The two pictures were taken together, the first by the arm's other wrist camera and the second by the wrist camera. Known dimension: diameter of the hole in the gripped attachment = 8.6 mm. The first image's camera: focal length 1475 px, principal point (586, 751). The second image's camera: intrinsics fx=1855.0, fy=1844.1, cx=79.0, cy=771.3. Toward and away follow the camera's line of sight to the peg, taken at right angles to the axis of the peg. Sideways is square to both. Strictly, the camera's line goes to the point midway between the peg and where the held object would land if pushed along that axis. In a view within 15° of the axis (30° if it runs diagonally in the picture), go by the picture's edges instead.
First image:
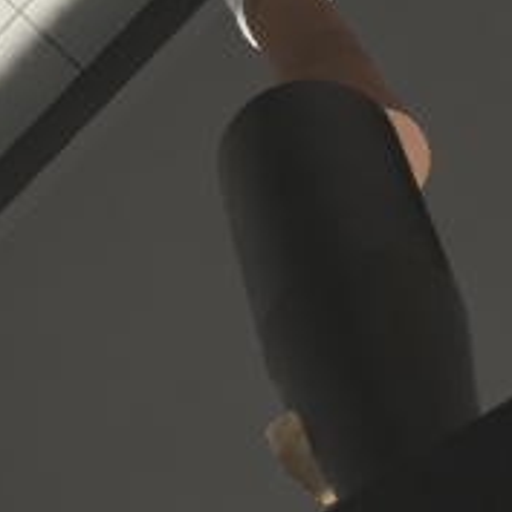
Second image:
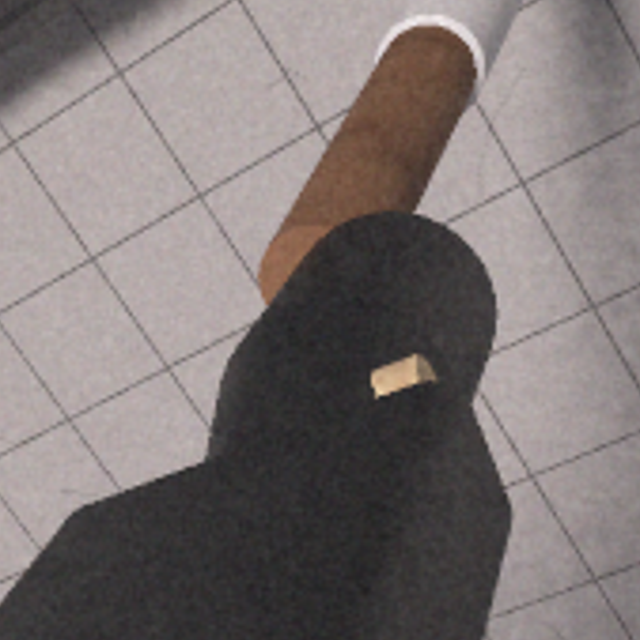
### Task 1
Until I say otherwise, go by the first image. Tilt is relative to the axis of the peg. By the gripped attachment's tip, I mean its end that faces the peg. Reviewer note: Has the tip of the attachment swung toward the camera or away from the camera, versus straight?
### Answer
The tip has swung 9° toward the camera.
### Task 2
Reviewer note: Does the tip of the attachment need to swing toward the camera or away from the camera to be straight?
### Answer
The tip needs to swing 9° away from the camera.
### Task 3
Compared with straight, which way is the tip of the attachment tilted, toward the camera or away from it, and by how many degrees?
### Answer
Toward the camera, 9°
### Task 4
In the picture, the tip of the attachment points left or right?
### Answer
right
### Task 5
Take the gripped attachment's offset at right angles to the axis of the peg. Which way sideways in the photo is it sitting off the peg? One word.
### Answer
left
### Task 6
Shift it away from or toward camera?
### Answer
Away
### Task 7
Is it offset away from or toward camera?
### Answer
Toward
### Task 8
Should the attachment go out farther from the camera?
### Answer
Yes
